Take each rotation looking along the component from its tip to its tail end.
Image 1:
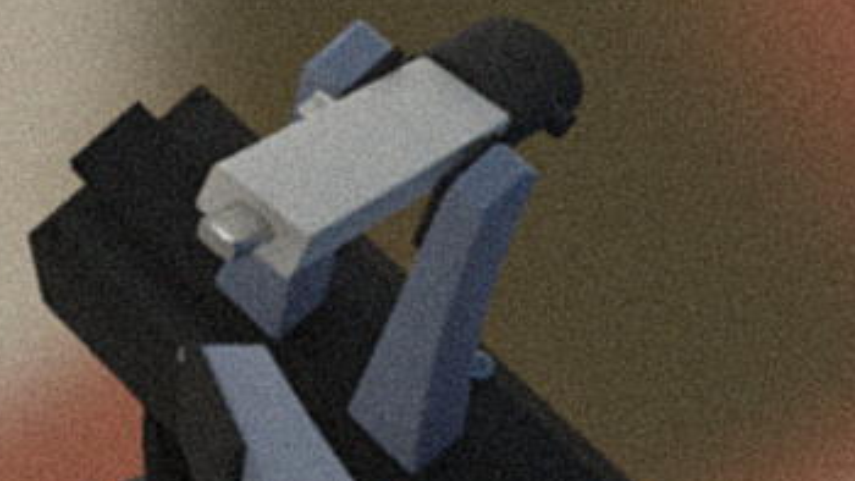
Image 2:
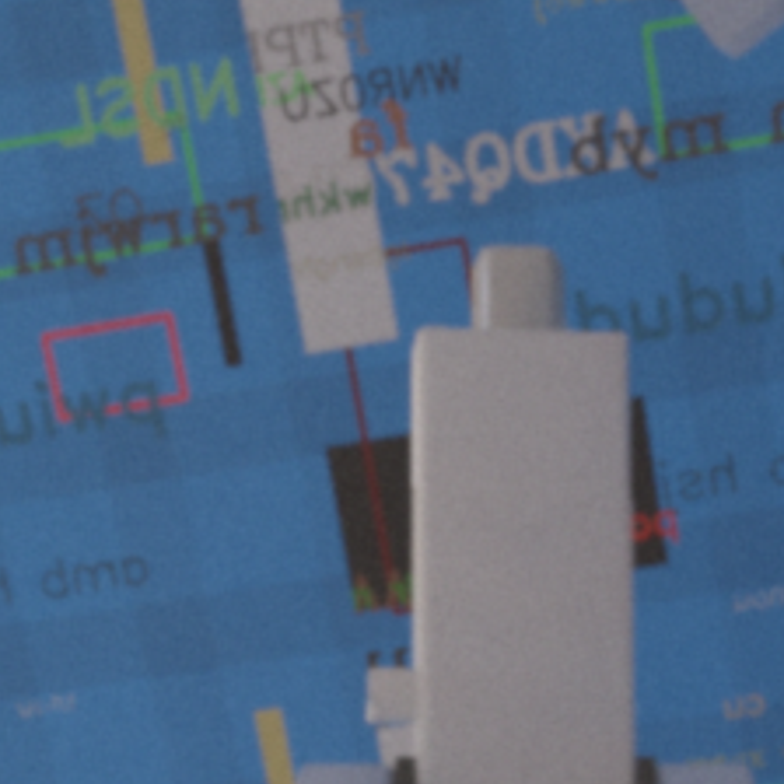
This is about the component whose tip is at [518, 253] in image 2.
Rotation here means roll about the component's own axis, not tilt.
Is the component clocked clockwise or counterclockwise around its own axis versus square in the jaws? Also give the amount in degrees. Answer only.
7° counterclockwise
